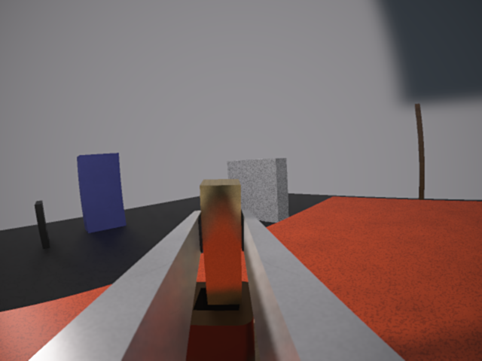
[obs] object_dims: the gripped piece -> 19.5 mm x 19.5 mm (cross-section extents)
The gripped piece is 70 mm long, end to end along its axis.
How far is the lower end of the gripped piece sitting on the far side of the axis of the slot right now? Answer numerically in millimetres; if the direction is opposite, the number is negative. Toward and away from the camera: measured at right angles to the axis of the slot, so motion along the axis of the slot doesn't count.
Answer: -1
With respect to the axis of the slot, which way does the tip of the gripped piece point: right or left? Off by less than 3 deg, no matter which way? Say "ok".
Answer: ok
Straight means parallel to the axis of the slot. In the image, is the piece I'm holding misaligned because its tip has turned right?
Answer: No
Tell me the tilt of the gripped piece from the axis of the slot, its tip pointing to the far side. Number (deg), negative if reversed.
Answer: 4
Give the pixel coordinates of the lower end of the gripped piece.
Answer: (224, 294)
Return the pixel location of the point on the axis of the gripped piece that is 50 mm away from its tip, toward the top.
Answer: (221, 218)
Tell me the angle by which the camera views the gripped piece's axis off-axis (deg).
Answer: 53 deg
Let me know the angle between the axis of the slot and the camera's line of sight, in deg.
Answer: 57 deg
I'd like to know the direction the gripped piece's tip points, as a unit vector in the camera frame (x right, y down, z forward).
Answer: [0.01, 0.99, 0.15]
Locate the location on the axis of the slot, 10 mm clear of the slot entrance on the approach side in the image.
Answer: (216, 284)
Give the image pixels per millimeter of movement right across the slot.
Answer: 1.6
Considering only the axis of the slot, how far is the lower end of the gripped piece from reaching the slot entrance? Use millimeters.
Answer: 3 mm
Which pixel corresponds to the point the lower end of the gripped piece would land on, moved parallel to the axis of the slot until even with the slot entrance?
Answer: (225, 298)
